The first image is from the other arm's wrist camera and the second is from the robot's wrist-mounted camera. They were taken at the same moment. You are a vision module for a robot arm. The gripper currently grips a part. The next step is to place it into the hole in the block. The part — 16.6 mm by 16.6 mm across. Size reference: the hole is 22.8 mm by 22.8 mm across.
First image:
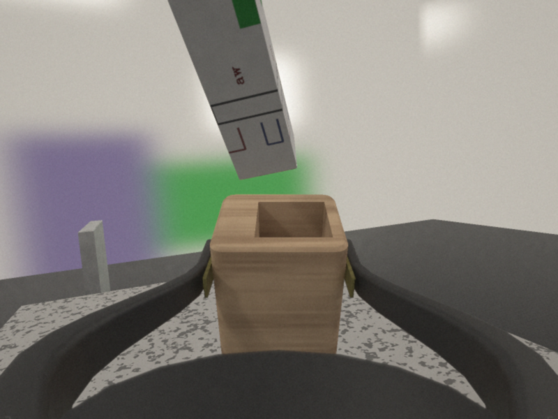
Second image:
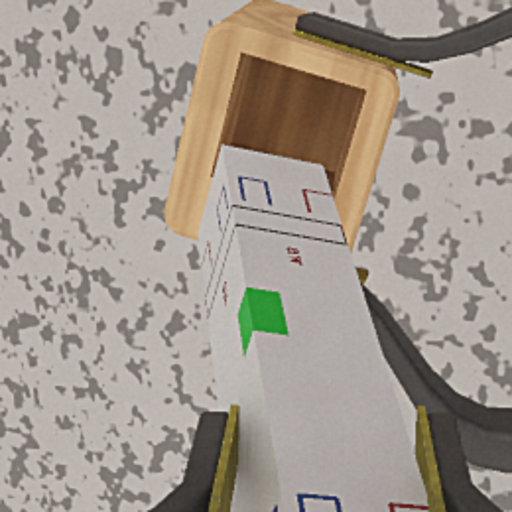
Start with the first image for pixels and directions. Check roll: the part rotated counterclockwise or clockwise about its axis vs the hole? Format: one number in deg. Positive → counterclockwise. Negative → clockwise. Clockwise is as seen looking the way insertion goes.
0
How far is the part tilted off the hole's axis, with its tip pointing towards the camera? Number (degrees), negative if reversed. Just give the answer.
-16
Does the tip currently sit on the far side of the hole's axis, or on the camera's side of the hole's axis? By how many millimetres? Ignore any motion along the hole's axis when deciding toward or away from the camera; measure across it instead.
far side, 1.4 mm
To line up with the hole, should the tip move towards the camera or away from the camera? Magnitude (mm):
towards, 1.4 mm
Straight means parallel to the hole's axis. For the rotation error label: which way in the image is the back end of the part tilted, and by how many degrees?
Left, 13°
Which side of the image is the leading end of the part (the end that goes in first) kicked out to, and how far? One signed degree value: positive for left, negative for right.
-13°
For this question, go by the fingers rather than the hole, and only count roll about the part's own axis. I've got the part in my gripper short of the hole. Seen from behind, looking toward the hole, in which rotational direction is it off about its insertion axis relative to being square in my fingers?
Clockwise
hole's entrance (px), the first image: (292, 218)
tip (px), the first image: (268, 158)
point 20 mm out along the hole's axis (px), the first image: (293, 158)
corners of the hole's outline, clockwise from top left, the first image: (258, 201), (324, 201), (333, 237), (254, 237)
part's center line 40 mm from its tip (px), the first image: (223, 14)
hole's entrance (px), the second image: (287, 134)
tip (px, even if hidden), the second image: (259, 197)
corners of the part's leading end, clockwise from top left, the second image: (225, 147), (316, 166), (290, 243), (203, 228)
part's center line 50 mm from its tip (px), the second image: (302, 402)
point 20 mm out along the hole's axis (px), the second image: (278, 157)
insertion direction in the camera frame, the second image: [0.03, -0.39, 0.92]
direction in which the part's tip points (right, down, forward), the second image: [-0.17, -0.63, 0.76]
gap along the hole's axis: 19.4 mm
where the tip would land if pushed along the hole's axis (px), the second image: (269, 171)
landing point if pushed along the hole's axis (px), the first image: (269, 215)
